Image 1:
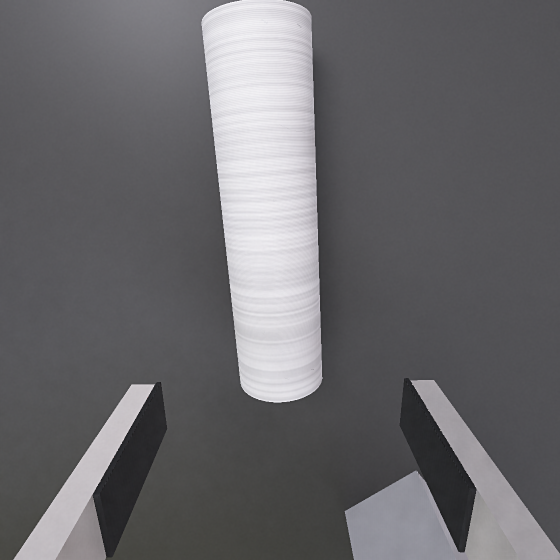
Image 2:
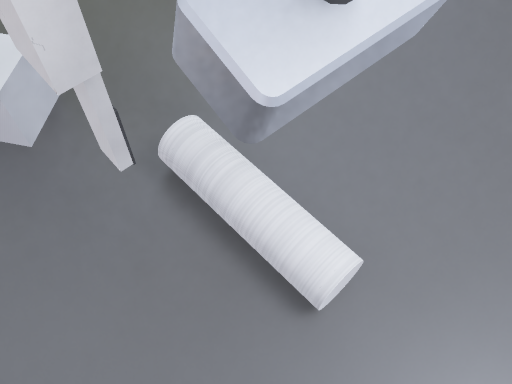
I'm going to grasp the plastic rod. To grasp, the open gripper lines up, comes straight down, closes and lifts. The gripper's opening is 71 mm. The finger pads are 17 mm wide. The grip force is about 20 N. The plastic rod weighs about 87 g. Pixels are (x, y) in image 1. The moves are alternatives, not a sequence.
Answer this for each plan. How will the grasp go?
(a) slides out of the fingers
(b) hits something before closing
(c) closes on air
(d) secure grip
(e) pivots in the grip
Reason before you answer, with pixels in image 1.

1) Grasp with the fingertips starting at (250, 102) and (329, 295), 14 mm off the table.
Way in: a finger hits the plastic rod at (259, 83).
Answer: b

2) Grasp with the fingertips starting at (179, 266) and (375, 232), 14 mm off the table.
Way in: clear.
The fingers overlap it by 18 mm from their tips.
Width at the pads: 33 mm
Once gripped, the pads press on it about 5° from head-on.
Weight: about 87 g
Center of mass: (270, 225), 9 mm horizontally from the middle of where it's gripped
The pads can hold that.
Answer: d

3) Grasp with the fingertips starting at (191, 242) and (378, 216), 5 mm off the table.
Way in: clear.
The fingers overlap it by 27 mm from their tips.
Width at the pads: 32 mm
Once gripped, the pads press on it head-on.
Weight: about 87 g
Center of mass: (270, 225), 4 mm horizontally from the middle of where it's gripped
The pads can hold that.
Answer: d

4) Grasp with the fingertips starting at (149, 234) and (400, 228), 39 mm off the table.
Way in: clear.
Between the pads: nothing. They close 7 mm short of it.
Answer: c

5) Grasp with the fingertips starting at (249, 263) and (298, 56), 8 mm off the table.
Way in: a finger hits the plastic rod at (267, 289).
Answer: b

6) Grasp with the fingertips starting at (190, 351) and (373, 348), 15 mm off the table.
Way in: clear.
The fingers overlap it by 17 mm from their tips.
Width at the pads: 32 mm
Once gripped, the pads press on it head-on.
Weight: about 87 g
Center of mass: (270, 225), 48 mm horizontally from the middle of where it's gripped
The pads can hold that.
Answer: d
